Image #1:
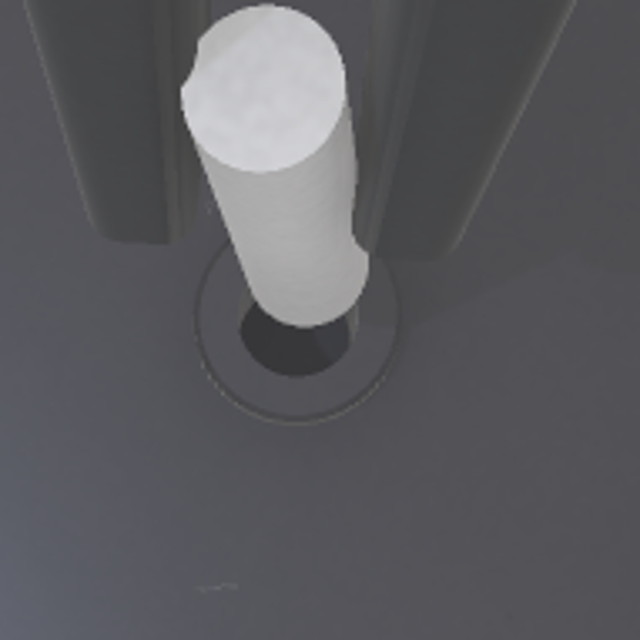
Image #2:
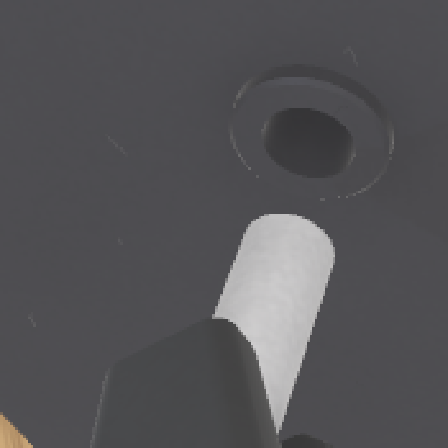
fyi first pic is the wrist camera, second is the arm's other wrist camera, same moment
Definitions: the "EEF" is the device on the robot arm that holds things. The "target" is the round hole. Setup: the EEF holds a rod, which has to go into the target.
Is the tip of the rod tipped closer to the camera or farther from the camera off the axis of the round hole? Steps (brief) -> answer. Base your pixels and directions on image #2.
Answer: If it were straight, the rod would be seen about 49° from end-on
It's seen about 45° from end-on
Its tail end leans 49 - 45 = 4° closer to the camera, so its tip points farther from the camera
Answer: Farther
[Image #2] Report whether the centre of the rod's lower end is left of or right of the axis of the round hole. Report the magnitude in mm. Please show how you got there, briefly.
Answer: Tip at [289, 249], round hole at [308, 143]
Gap along the axis ≈ 11.6 mm
Pushed straight in, it lands at [321, 141]
Its miss has a component of 11.8 px right
Scale that way ≈ 12.63 px/mm
Offset = 11.8 / 12.63 = 0.9 mm
Answer: Right, 0.9 mm
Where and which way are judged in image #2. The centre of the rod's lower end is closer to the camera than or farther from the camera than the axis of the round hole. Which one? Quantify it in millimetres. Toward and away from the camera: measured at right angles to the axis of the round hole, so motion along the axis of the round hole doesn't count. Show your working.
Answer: Tip at [289, 249], round hole at [308, 143]
Gap along the axis ≈ 11.6 mm
Pushed straight in, it lands at [321, 141]
Its miss has a component of 5.1 px closer to the camera
Scale that way ≈ 8.92 px/mm
Offset = 5.1 / 8.92 = 0.6 mm
Answer: Closer, 0.6 mm
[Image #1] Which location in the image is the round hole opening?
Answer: [297, 315]
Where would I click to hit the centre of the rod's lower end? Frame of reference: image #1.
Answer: [307, 265]
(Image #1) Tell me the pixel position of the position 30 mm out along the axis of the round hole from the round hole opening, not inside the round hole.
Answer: [311, 220]
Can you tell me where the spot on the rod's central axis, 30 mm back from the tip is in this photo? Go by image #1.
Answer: [272, 126]
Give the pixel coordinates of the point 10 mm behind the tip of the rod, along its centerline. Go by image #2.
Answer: [256, 342]
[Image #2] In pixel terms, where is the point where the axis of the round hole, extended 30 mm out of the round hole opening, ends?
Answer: [216, 444]
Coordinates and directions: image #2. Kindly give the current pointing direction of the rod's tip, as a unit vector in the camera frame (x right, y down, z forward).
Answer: [0.24, -0.69, 0.69]
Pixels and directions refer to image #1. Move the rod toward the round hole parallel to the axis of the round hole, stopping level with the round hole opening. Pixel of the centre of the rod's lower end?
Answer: [302, 298]
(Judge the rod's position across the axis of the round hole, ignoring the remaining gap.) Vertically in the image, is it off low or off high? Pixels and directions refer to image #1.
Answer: High
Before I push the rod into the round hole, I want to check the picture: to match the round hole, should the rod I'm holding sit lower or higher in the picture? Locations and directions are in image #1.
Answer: lower
